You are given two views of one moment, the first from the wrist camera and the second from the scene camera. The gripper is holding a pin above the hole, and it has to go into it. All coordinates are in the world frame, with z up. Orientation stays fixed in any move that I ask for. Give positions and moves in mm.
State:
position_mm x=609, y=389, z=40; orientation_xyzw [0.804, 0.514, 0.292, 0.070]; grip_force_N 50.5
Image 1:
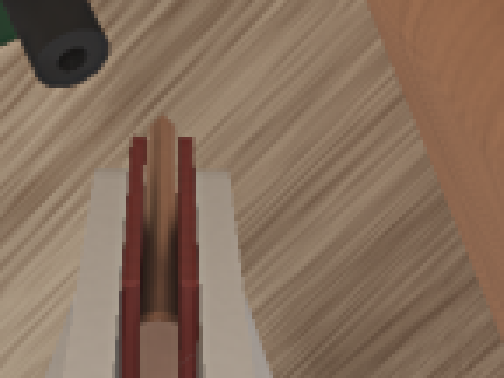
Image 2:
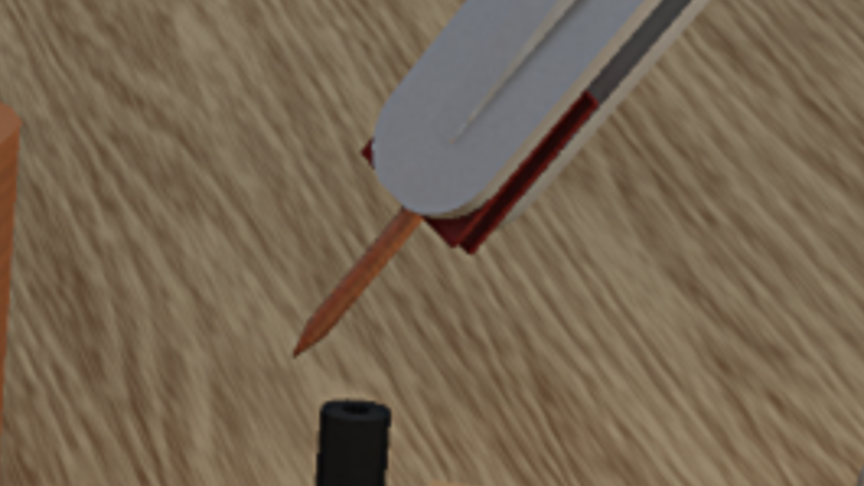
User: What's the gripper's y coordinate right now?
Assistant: 389 mm
